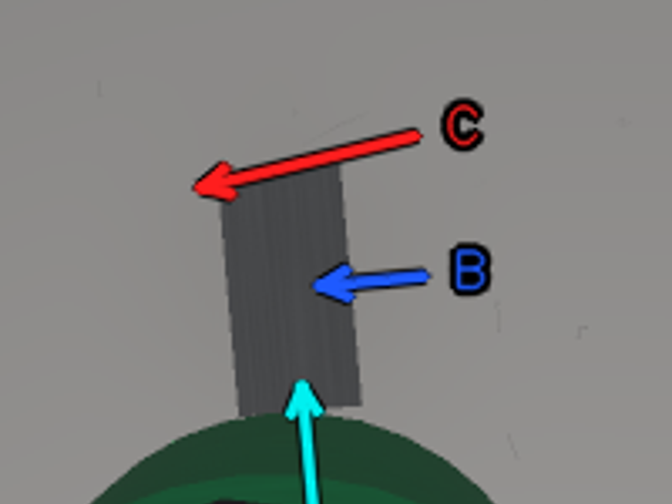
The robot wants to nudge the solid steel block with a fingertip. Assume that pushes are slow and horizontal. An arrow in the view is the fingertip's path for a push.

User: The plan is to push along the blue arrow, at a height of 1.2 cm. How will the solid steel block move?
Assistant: It slides along with almost no turn.
